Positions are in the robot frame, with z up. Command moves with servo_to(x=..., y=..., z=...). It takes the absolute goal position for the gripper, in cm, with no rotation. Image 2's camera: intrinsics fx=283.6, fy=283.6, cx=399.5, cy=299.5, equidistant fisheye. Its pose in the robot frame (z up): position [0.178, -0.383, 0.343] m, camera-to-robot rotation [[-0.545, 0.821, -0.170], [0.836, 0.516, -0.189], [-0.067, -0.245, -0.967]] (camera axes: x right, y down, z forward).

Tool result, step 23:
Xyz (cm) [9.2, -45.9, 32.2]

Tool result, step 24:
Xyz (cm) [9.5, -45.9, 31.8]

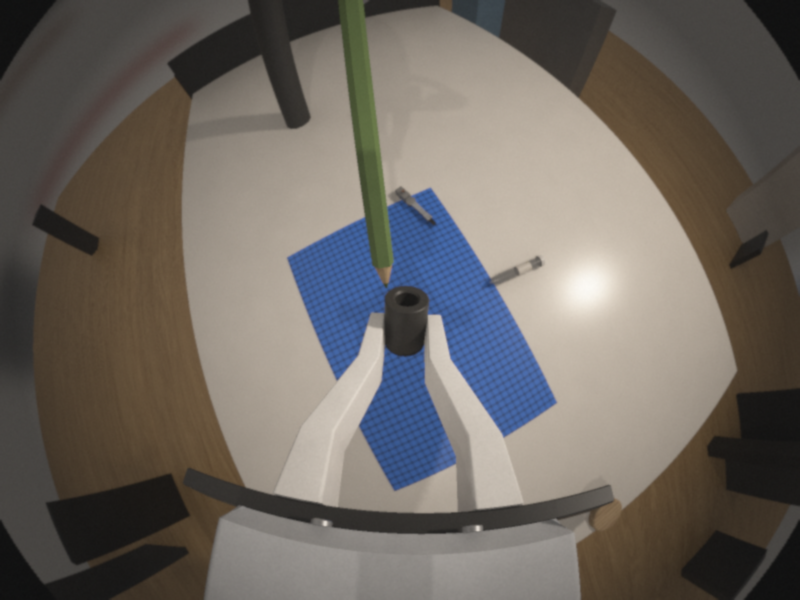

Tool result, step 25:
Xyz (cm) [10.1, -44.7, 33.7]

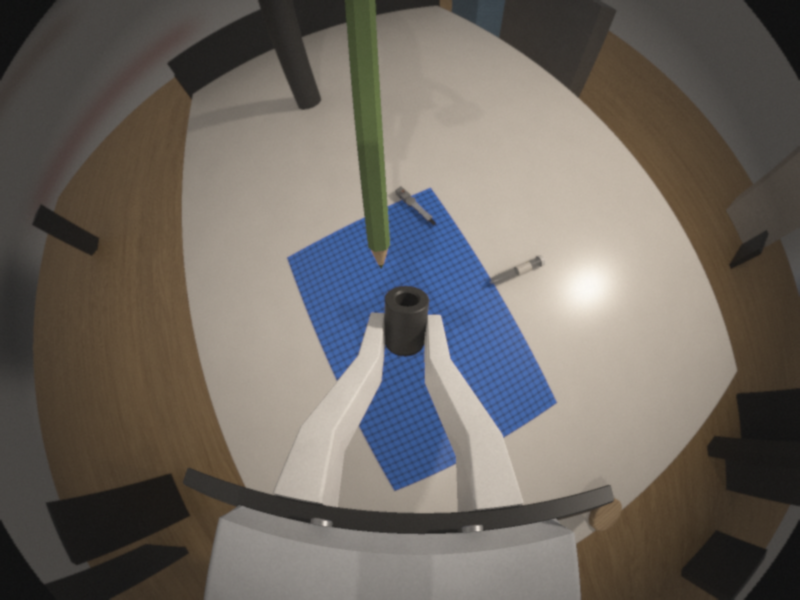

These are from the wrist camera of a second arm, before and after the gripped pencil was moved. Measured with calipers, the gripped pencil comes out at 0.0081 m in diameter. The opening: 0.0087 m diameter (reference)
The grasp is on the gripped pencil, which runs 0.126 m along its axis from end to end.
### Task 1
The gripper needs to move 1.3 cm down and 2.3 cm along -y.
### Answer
servo_to(x=10.1, y=-47.0, z=32.4)
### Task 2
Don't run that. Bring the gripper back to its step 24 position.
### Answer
servo_to(x=9.5, y=-45.9, z=31.8)
